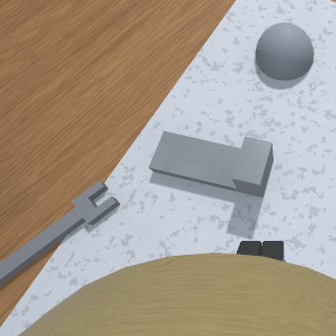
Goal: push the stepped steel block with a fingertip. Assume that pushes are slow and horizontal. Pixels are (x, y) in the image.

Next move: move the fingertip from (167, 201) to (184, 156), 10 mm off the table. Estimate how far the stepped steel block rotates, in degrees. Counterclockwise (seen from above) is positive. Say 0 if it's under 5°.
-21
